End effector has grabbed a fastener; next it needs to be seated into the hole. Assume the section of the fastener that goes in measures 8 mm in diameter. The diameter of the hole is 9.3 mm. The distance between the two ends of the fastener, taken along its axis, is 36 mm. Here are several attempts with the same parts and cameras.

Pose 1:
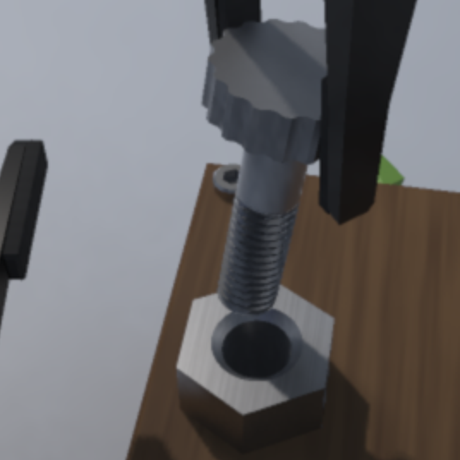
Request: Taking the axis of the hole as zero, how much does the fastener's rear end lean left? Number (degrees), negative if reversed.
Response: -8
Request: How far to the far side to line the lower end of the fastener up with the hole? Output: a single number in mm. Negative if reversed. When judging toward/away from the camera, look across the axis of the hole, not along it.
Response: -4
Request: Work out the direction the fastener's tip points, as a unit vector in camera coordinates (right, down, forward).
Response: [-0.16, 0.76, 0.63]

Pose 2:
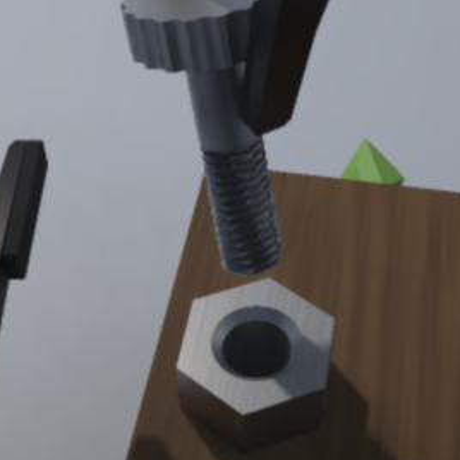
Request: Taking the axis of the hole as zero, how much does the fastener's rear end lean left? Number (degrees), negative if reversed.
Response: 9
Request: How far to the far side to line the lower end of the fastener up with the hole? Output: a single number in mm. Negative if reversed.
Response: -5
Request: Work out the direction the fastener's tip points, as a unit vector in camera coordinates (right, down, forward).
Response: [0.14, 0.87, 0.47]

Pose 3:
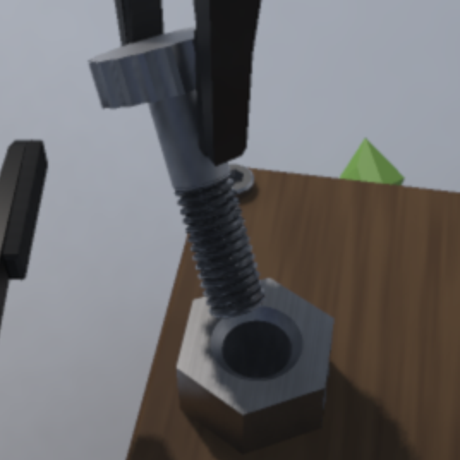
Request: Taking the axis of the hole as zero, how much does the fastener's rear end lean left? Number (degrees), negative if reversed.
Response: 15
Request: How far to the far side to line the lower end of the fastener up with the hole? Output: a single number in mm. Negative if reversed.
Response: -4
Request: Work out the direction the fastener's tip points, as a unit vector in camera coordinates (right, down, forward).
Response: [0.26, 0.94, 0.23]

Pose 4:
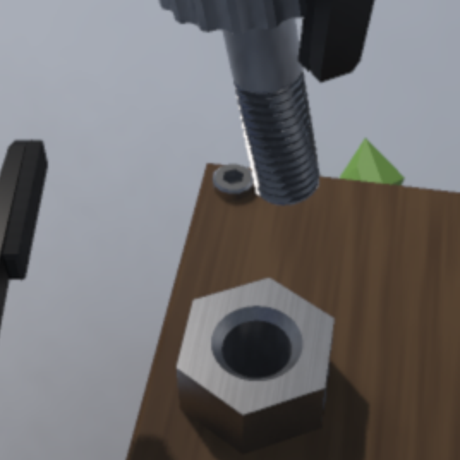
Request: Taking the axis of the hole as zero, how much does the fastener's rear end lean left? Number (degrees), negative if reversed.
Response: 9
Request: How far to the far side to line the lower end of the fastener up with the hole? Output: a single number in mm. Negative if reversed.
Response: -6
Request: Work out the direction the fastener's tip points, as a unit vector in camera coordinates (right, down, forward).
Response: [0.14, 0.69, 0.71]

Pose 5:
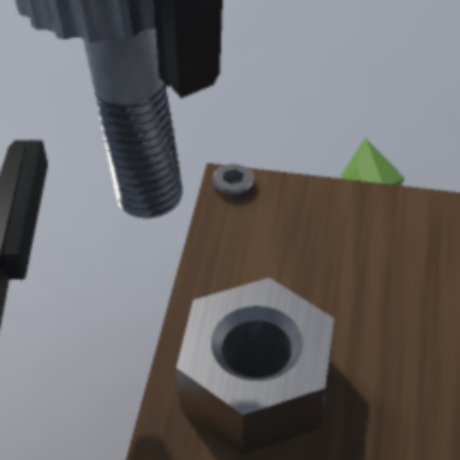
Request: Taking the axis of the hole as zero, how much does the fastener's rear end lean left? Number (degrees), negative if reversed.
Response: 4
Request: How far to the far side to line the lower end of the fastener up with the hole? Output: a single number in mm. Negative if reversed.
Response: -6
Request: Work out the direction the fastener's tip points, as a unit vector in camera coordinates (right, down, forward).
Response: [0.06, 0.71, 0.70]
